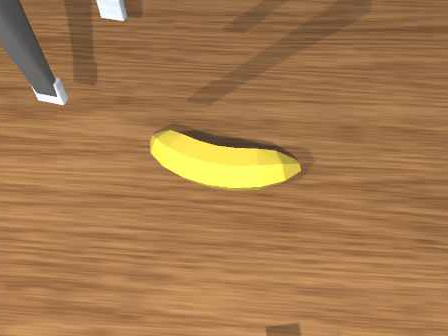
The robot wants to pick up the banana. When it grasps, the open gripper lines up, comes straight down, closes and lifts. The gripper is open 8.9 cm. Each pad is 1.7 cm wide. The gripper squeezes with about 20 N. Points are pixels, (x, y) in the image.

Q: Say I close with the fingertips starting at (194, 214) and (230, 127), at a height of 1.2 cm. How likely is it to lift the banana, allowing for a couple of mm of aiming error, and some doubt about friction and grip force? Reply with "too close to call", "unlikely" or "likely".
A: likely
